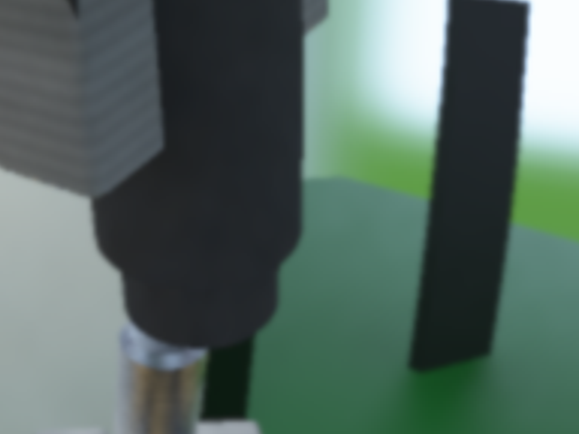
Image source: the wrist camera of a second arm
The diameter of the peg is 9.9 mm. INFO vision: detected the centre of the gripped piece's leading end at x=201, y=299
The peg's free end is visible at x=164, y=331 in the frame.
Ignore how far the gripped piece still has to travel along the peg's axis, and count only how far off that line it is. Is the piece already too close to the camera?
Yes
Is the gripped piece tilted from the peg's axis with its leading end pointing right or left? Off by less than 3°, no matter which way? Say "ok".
Right
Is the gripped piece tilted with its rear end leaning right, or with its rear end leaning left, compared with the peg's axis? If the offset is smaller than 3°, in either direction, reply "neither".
Left
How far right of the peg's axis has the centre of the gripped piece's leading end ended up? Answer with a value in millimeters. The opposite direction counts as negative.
3.6
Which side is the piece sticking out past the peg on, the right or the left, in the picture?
right
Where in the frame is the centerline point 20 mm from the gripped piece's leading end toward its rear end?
x=193, y=129
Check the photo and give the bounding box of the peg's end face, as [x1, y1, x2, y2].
[129, 308, 199, 354]
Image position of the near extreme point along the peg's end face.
x=161, y=354
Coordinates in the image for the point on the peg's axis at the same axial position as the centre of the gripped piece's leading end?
x=167, y=282
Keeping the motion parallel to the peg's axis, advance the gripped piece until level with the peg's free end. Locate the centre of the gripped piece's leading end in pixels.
x=196, y=348
